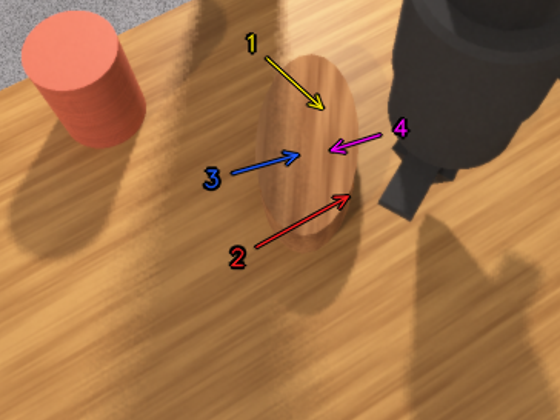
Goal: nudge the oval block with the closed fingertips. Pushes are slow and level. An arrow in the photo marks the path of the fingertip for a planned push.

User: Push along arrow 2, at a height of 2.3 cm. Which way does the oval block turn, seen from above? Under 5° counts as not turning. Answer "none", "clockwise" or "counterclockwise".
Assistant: counterclockwise
